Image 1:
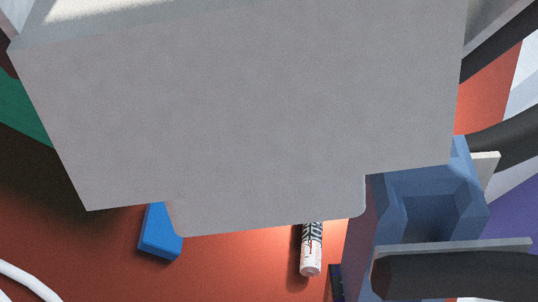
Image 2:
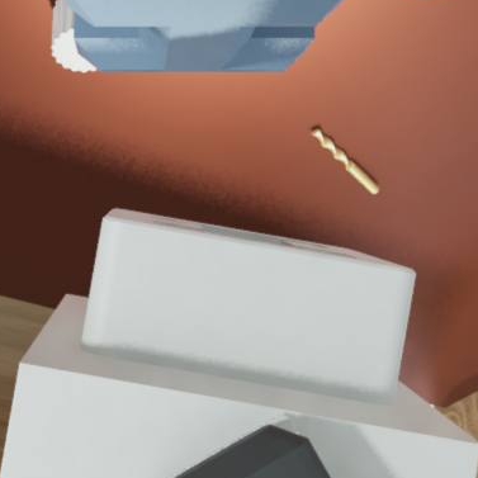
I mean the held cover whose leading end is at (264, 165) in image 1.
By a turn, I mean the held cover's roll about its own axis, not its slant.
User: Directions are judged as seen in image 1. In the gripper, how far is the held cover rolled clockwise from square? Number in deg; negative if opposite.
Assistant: 2
